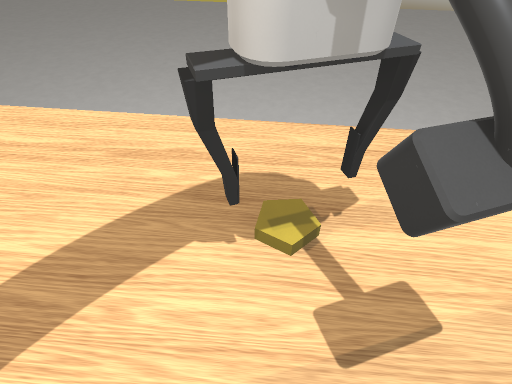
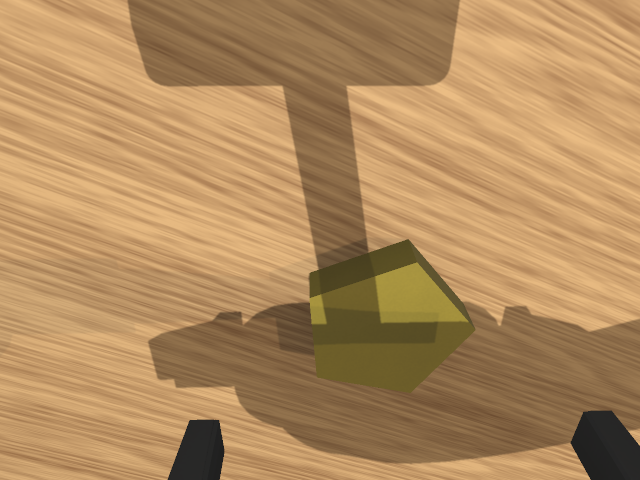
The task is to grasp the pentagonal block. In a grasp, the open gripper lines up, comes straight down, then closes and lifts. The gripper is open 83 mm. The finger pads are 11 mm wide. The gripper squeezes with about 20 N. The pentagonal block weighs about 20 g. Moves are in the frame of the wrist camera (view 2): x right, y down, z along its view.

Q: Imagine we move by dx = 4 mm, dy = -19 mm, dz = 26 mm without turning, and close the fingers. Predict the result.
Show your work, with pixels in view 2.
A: Open fingertips: (253, 333) and (539, 327)
Their height above the table: 15 mm
Way in: clear.
Between the pads: nothing. They close 3 mm short of it.
Answer: The fingers miss it, and close on air.
